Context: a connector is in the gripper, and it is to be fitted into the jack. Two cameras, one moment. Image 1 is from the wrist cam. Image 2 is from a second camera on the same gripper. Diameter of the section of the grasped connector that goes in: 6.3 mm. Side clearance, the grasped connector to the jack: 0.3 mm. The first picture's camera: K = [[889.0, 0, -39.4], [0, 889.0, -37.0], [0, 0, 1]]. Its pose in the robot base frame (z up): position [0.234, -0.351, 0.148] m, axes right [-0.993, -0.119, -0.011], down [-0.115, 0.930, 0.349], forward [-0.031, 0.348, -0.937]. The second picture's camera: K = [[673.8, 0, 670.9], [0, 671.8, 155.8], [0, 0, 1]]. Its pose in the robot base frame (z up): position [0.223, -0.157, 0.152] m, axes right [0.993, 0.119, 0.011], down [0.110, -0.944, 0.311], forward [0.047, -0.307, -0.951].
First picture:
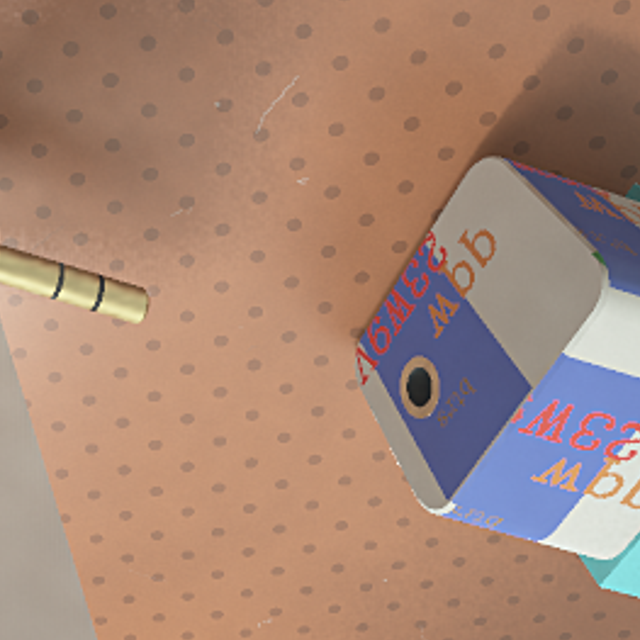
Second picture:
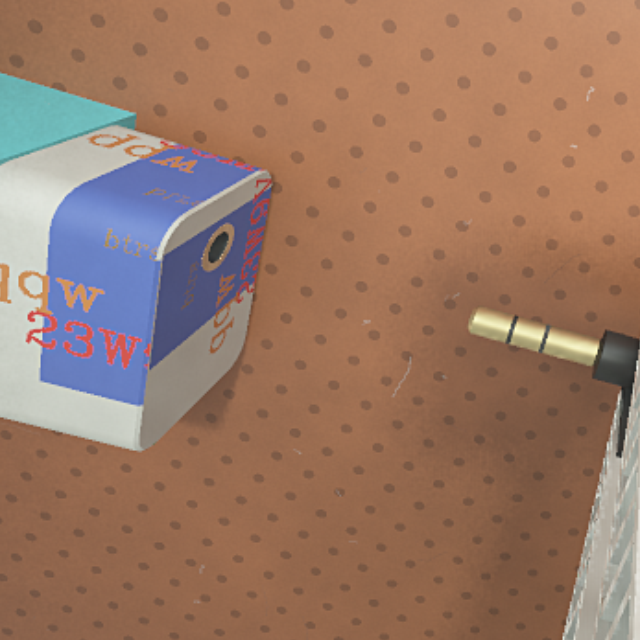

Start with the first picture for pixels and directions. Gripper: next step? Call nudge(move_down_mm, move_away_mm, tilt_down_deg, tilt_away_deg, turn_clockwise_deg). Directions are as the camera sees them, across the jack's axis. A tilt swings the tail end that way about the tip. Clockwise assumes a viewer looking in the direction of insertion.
nudge(0.0, -0.2, 0, -1, 0)
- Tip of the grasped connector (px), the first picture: [144, 307]
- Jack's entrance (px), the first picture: [419, 386]
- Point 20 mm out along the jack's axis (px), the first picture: [322, 358]
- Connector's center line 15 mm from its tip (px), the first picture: [66, 283]
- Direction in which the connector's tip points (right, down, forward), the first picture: [0.95, 0.31, 0.09]
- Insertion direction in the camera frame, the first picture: [0.95, 0.31, 0.10]
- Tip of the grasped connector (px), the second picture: [470, 318]
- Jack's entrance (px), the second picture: [218, 247]
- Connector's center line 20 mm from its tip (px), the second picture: [557, 342]
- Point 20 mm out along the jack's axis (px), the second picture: [312, 274]
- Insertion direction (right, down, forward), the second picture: [-0.95, -0.31, -0.11]
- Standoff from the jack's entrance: 55.2 mm
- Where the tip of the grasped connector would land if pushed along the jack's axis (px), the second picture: [218, 246]
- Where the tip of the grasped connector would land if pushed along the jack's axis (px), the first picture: [418, 386]
